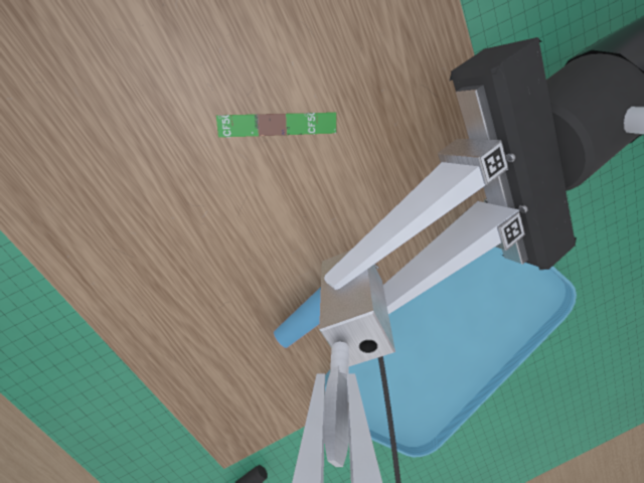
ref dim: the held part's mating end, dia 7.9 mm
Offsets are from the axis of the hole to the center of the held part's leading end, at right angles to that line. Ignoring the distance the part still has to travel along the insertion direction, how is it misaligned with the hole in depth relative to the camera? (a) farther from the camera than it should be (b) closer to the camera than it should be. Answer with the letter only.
b
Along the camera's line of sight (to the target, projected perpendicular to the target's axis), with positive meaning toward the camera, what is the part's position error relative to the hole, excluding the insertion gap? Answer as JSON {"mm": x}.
{"mm": 2}
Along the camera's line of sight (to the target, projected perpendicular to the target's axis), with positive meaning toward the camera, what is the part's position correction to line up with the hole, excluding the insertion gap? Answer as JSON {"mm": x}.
{"mm": -2}
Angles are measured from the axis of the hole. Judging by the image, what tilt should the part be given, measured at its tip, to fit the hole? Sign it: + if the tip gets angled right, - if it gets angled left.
-4°
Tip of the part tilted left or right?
Right
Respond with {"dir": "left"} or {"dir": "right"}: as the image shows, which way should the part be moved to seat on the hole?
{"dir": "right"}
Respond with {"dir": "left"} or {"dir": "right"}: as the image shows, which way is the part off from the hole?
{"dir": "left"}
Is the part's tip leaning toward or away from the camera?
It's leaning toward the camera.
